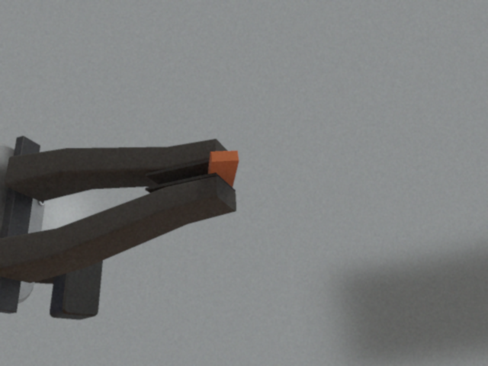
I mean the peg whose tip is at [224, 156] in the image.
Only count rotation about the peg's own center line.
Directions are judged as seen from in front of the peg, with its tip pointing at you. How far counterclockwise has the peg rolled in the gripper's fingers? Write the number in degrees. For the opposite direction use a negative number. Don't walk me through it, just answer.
4
